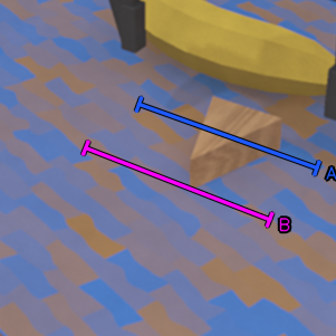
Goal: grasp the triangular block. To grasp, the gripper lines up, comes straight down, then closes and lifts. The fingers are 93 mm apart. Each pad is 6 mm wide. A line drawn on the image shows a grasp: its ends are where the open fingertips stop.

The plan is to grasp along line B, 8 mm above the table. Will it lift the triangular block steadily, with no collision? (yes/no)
no
